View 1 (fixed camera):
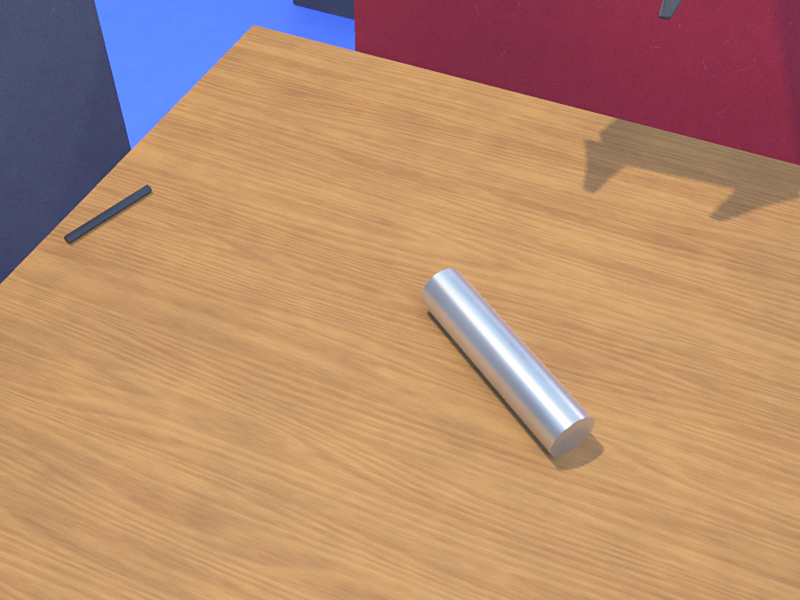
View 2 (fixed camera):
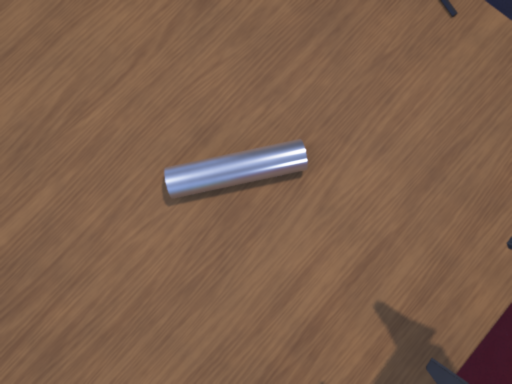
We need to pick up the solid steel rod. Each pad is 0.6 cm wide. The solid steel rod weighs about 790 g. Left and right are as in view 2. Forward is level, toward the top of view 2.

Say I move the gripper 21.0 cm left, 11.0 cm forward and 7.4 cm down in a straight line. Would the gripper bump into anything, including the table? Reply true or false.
false
